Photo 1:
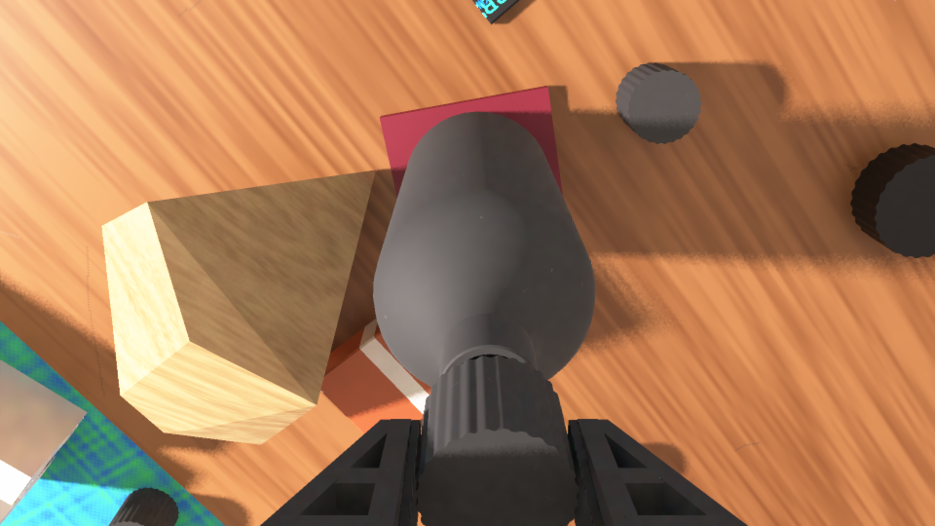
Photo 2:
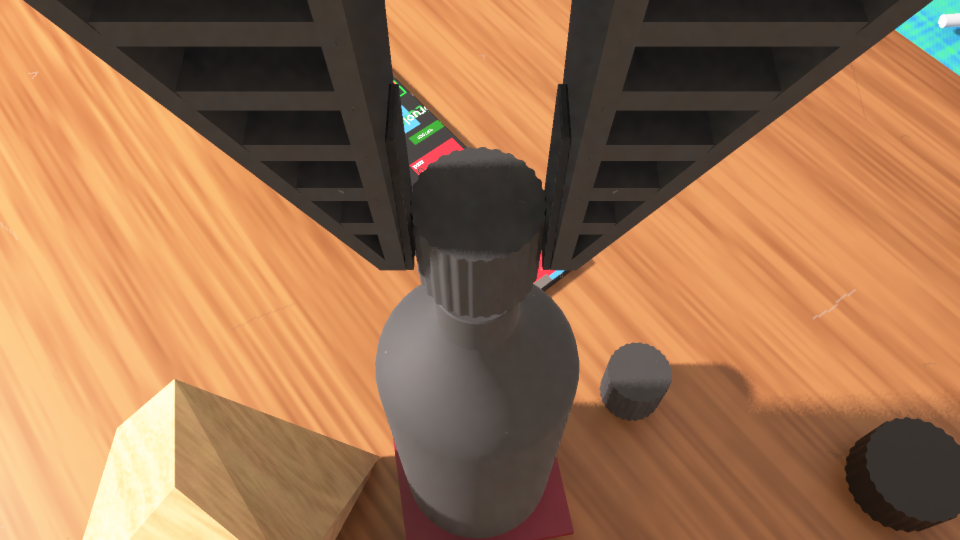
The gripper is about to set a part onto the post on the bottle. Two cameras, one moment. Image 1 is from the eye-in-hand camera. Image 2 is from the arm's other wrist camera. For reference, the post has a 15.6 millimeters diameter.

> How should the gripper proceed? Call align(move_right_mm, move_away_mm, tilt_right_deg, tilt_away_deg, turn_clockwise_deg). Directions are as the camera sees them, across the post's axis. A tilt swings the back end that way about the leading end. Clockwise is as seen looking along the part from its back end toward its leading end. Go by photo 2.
align(-0.2, 0.1, 0, 0, 0)
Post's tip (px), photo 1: [489, 391]
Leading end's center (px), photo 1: [492, 416]
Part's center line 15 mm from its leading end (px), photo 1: [496, 482]
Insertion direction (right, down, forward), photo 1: [0.00, -0.37, 0.93]
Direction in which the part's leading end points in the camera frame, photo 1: [0.00, -0.37, 0.93]
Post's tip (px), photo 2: [477, 282]
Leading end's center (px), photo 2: [478, 263]
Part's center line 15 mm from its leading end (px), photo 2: [478, 213]
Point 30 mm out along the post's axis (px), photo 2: [476, 180]
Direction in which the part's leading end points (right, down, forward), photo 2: [0.00, 0.47, 0.88]
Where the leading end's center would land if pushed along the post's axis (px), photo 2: [478, 283]
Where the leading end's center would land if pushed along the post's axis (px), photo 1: [490, 392]
